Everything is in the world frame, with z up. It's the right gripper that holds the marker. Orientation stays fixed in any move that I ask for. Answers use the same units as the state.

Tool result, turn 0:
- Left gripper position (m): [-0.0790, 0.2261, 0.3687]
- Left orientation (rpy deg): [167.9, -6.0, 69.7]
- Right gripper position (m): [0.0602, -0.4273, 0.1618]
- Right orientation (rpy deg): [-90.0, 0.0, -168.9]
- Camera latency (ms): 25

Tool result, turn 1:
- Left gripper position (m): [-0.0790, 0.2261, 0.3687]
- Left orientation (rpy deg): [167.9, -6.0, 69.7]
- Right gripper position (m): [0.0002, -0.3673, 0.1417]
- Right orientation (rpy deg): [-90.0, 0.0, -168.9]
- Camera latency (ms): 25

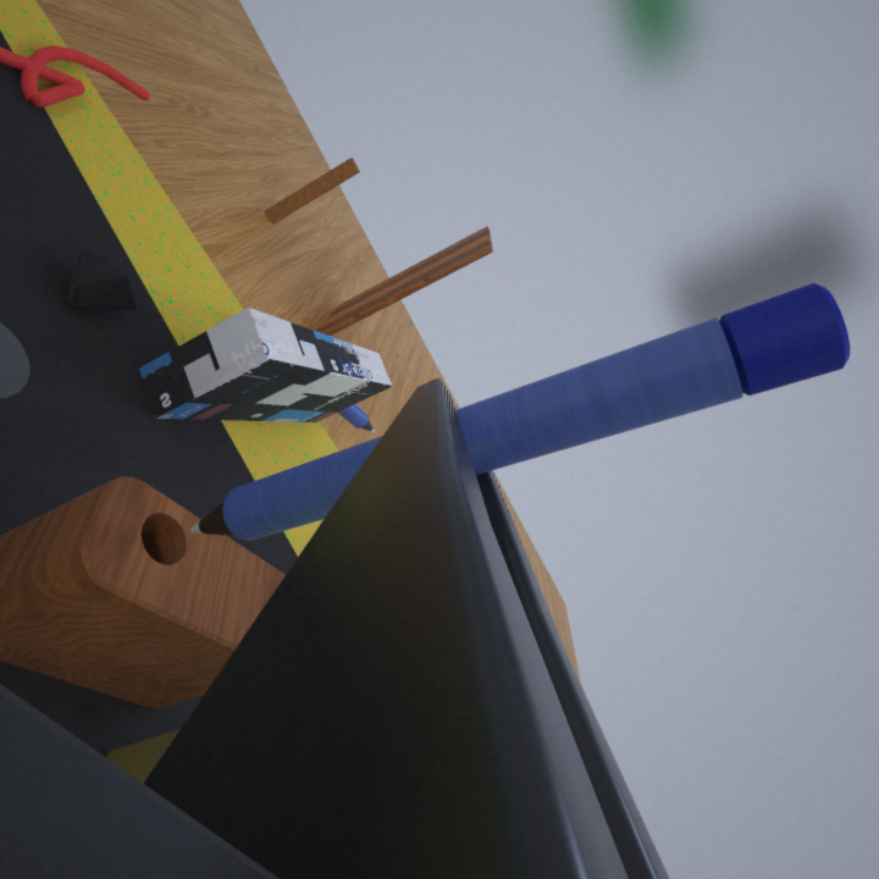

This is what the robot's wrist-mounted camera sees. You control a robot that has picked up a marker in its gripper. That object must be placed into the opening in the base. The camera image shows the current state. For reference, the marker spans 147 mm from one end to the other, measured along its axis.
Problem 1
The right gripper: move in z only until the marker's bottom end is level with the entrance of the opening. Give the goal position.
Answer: [0.0002, -0.3673, 0.1318]

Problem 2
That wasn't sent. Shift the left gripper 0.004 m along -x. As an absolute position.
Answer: [-0.0830, 0.2261, 0.3687]
